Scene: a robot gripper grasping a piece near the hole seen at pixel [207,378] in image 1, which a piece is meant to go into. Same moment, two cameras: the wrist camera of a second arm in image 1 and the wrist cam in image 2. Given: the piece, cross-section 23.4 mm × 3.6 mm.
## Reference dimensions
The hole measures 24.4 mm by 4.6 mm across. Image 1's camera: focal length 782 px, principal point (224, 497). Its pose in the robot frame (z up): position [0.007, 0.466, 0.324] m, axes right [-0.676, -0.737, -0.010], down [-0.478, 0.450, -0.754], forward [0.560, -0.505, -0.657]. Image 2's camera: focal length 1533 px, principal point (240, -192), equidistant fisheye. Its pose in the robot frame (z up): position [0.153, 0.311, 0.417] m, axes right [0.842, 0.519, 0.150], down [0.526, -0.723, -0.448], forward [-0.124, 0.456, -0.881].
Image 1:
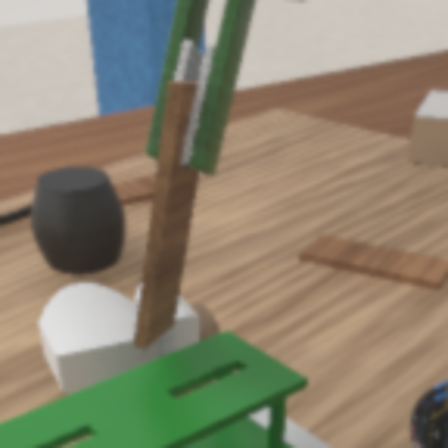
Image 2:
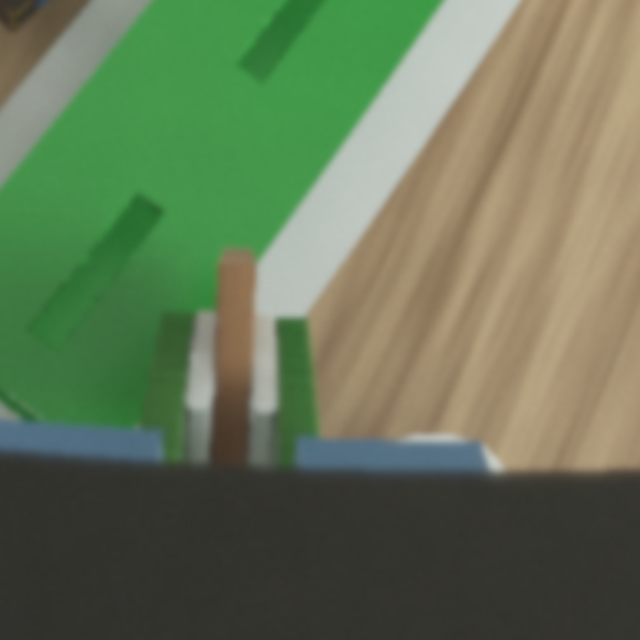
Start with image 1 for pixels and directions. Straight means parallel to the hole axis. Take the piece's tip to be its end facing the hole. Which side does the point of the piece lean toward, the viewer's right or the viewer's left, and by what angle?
The viewer's left, 12°

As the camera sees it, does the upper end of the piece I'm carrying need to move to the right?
No

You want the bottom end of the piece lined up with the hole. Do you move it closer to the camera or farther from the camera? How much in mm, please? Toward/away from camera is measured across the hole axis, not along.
14.8 mm closer

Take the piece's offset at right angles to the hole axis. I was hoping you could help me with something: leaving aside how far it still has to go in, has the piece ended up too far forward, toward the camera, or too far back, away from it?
back

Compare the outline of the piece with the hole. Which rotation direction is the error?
Counterclockwise

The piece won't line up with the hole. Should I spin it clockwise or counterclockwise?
Spin it 34° clockwise.

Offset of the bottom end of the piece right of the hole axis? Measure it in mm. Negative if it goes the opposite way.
-13.9

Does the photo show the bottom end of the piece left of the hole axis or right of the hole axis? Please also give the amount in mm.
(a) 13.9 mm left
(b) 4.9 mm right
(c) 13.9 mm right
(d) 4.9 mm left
a

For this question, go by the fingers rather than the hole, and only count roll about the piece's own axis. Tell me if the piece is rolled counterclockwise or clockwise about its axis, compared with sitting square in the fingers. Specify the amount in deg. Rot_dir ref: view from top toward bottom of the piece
0°

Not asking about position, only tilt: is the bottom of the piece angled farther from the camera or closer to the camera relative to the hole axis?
closer
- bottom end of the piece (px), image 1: (154, 335)
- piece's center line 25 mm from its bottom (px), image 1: (167, 246)
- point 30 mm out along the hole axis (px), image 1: (204, 274)
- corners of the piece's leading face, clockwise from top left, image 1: (132, 346), (163, 322), (174, 326), (145, 350)
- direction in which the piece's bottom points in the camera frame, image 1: [-0.19, 0.83, 0.52]
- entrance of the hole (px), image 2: (97, 269)
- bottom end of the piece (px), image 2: (234, 335)
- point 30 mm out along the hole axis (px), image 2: (113, 228)
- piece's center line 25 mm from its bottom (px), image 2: (233, 352)
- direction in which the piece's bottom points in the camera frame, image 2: [0.00, 0.26, 0.97]
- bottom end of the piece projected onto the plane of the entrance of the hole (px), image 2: (228, 340)
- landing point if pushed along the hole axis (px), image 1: (155, 352)
